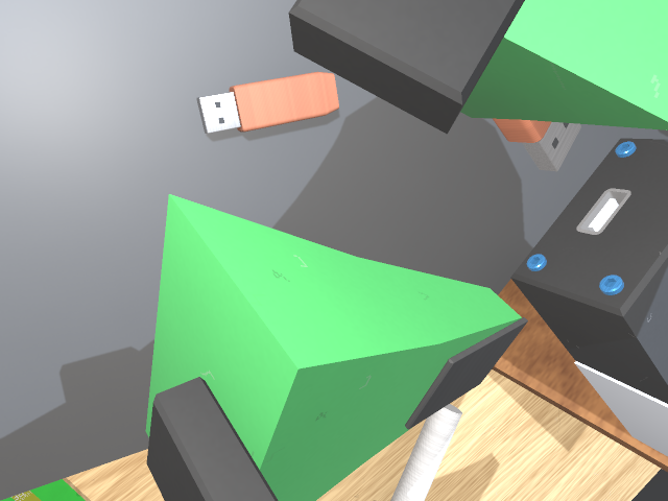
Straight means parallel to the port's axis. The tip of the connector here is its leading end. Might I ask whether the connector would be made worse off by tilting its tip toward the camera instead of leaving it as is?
No
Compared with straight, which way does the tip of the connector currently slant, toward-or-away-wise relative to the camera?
Away from the camera
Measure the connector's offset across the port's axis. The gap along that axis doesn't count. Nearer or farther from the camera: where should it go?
farther
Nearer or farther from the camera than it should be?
nearer
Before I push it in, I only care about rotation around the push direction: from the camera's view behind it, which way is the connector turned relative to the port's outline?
Counterclockwise
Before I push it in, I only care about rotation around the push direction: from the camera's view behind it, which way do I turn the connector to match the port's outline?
Clockwise
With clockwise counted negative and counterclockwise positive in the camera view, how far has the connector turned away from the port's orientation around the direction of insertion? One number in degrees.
+6°
